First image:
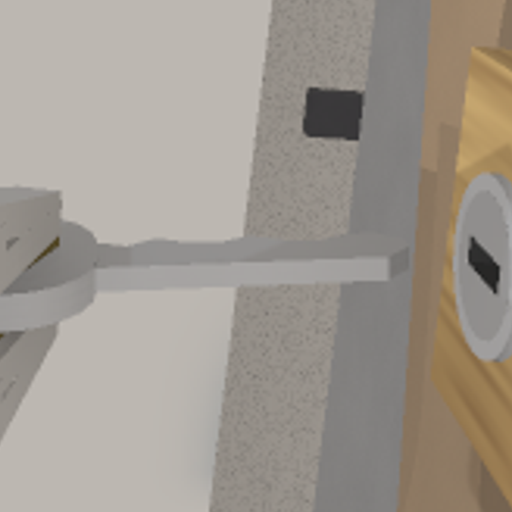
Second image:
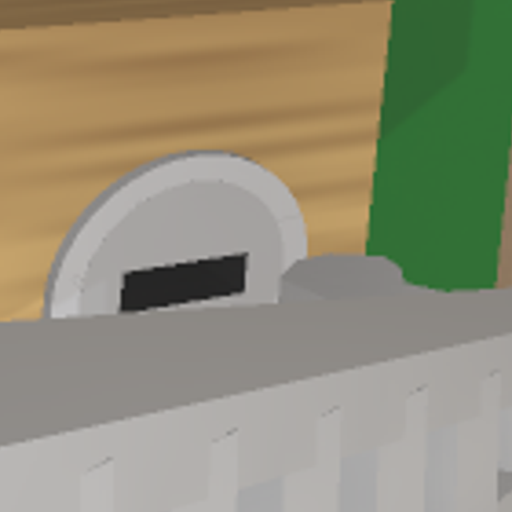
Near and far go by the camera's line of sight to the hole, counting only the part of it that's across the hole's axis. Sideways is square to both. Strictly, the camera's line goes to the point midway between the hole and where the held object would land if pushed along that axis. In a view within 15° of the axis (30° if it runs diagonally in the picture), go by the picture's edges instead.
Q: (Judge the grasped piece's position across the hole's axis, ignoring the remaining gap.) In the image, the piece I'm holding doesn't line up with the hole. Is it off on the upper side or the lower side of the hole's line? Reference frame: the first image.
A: upper
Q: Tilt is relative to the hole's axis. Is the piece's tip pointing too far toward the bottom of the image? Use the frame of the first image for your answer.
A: No
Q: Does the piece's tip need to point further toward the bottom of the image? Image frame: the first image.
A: Yes
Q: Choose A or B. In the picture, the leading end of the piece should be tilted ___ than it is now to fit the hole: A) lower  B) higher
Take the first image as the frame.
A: A
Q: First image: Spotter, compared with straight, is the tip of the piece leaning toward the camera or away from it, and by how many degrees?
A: Toward the camera, 2°
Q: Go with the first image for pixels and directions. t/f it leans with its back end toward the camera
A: false
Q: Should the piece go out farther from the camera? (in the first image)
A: No
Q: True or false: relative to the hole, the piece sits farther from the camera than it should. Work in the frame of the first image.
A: True
